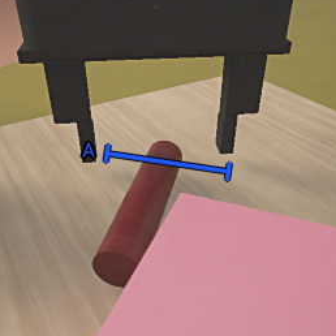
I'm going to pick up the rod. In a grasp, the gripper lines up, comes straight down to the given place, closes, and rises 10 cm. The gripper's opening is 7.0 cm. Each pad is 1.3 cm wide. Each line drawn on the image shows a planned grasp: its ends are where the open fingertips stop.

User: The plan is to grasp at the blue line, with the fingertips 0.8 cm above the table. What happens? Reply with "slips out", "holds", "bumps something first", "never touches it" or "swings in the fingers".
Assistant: holds
